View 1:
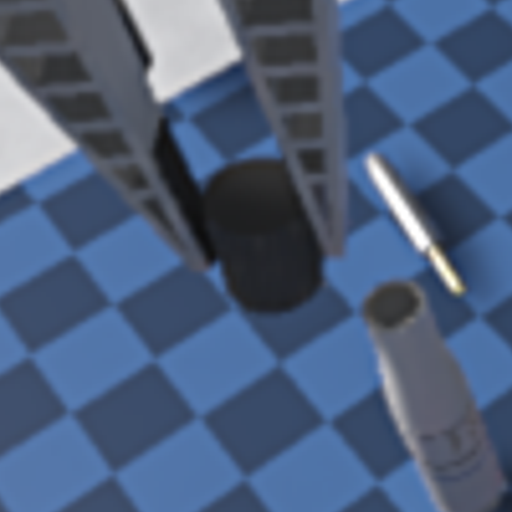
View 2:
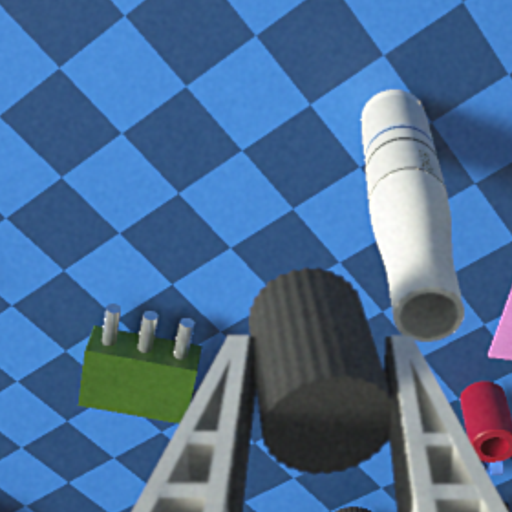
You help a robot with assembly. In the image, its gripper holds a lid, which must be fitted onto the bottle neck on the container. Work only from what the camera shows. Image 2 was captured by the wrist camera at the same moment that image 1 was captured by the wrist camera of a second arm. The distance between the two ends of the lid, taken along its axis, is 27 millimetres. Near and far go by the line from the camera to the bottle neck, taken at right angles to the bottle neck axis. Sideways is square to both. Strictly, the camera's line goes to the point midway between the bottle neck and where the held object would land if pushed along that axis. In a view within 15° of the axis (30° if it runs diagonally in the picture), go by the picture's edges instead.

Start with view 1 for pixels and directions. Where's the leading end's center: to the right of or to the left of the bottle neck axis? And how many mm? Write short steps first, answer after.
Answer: Leading end at (275, 274), bottle neck at (392, 304)
Gap along the axis ≈ 6.8 mm
Pushed straight on, it lands at (284, 293)
Its miss has a component of 93.5 px left
Scale that way ≈ 4.94 px/mm
Offset = 93.5 / 4.94 = 18.9 mm
Answer: Left, 18.9 mm
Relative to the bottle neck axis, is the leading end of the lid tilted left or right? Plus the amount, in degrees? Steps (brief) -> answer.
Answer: Leading end at (275, 274)
20 mm back along its center line: (261, 216)
If it were straight, that would be at (245, 218)
The difference has a component of 15.2 px right
At about 5.33 px/mm, that's 15.2 / 5.33 = 2.9 mm
Its back end leans asin(2.9 / 20) = 8° that way, so its leading end points left
Answer: Left, 8°
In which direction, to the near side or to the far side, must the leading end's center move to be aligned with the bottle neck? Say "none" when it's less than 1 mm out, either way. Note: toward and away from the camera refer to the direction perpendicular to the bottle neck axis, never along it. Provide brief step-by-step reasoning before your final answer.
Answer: View 1: leading end at (275, 274), bottle neck at (392, 304)
View 2: leading end at (305, 314), bottle neck at (428, 315)
Let g be the gap along the axis, d the offset away from view 1's camera, and s the offset to the right in view 1
s ≈ -18.9 mm
In view 1 it looks 15.0 mm out along the axis: 0.59 g + 0.8 d + 0.04 s = 15.0
In view 2 it looks -3.7 mm out along the axis: 0.64 g - 0.75 d - 0.15 s = -3.7
Solving: g = 6.9 mm, d = 14.6 mm
Answer: Near side
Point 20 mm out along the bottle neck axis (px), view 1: (370, 250)
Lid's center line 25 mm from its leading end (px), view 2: (327, 417)
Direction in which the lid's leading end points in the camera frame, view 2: [-0.14, -0.52, 0.84]
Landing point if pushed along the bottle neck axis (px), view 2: (306, 291)
